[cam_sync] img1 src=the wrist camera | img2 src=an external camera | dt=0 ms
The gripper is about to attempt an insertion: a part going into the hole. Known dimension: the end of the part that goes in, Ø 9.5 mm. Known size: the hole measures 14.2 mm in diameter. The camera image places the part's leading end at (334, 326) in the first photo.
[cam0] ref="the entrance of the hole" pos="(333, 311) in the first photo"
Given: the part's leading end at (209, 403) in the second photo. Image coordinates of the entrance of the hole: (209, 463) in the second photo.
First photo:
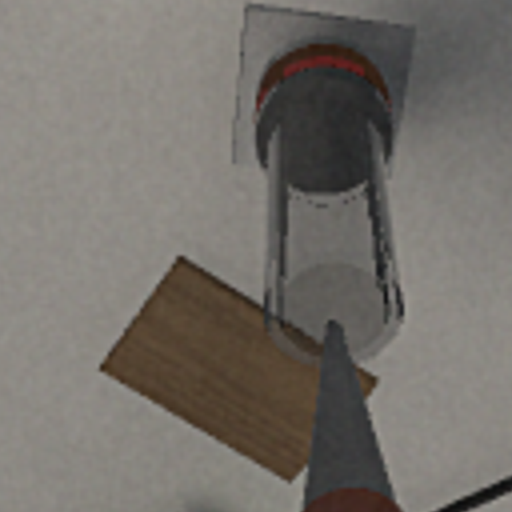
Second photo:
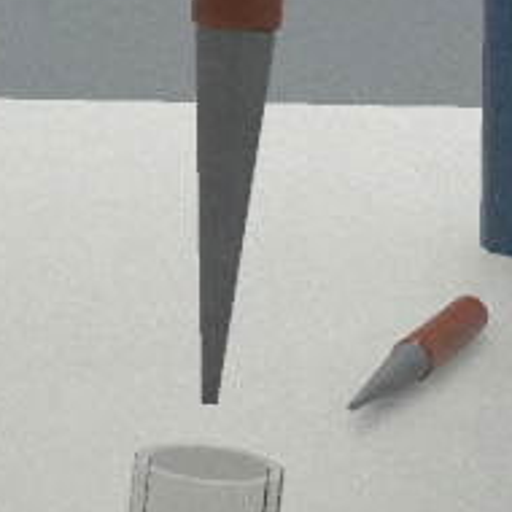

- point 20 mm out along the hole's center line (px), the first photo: (338, 405)
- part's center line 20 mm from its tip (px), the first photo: (340, 406)
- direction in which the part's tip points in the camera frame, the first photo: [-0.01, -0.45, 0.89]
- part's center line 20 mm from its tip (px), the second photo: (221, 233)
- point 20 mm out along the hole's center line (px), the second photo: (229, 296)
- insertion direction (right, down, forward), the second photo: [-0.12, 0.98, 0.13]
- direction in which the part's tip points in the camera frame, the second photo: [-0.07, 1.00, 0.01]
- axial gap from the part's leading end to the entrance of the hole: 6.7 mm
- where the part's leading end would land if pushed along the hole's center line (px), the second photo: (202, 458)
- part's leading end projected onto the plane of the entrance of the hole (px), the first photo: (332, 297)
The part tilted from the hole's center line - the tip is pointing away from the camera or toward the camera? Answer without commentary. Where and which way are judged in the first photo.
away
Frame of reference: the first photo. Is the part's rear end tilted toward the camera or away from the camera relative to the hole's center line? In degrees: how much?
7 deg toward
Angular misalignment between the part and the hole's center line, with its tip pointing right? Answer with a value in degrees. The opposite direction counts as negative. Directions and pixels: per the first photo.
-1
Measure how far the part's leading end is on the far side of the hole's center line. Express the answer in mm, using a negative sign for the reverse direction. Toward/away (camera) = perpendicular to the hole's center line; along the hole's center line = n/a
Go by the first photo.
-2.0
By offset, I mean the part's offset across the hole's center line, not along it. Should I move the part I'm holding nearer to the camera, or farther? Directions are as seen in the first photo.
I should move it farther.
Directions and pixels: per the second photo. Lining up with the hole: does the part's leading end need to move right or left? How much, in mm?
0.9 mm right
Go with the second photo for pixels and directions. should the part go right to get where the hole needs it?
yes
